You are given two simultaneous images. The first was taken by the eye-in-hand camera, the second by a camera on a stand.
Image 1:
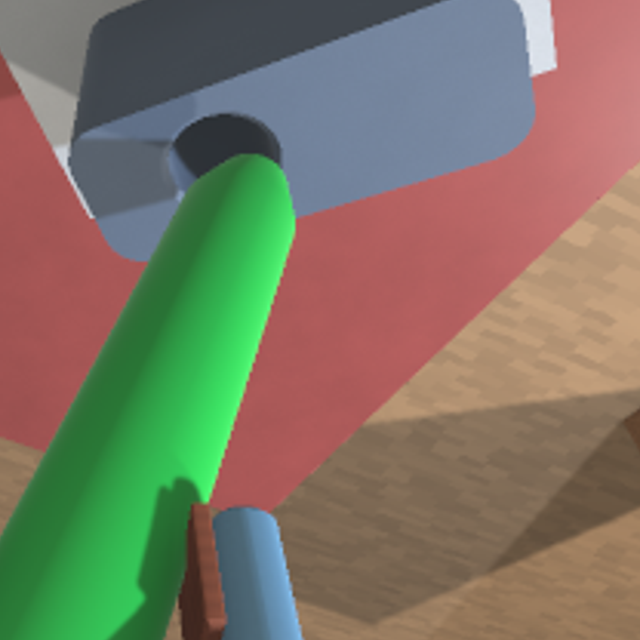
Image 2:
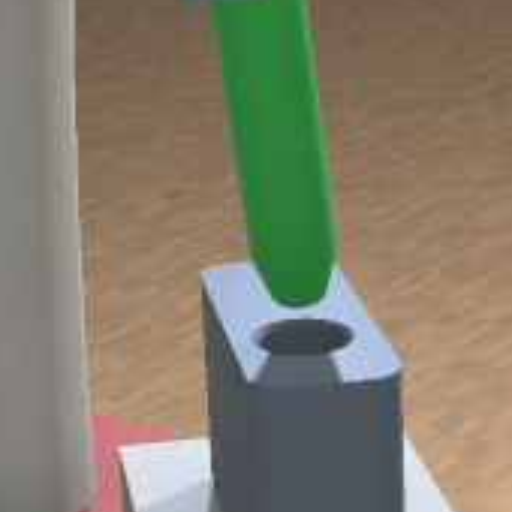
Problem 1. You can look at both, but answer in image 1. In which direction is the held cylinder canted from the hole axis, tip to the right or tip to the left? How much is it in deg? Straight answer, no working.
right, 17°
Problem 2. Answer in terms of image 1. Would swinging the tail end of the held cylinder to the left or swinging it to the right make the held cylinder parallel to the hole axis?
right
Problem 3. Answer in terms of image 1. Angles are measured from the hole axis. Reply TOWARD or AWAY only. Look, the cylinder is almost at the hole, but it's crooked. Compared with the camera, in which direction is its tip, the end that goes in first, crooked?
AWAY
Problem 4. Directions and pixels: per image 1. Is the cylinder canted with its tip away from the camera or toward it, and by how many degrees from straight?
Tip away from the camera, 5°
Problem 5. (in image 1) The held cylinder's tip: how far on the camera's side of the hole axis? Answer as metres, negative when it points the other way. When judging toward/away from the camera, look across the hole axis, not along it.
0.0006
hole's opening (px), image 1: [220, 164]
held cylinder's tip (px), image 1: [251, 184]
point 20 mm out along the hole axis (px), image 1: [226, 217]
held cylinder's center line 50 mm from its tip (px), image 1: [185, 338]
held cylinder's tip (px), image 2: [299, 291]
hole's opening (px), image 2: [302, 336]
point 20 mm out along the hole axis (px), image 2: [300, 264]
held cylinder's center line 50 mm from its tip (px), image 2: [275, 130]
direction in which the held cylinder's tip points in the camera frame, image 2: [0.19, 0.81, 0.55]
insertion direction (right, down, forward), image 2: [0.08, 0.95, 0.30]
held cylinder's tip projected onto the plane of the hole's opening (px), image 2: [300, 328]
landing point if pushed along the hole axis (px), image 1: [247, 158]
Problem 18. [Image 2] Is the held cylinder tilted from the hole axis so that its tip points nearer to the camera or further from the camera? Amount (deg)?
further, 17°
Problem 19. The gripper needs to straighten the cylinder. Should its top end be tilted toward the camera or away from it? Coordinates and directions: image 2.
away
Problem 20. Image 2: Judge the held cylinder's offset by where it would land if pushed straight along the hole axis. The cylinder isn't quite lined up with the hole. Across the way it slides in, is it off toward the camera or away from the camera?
away
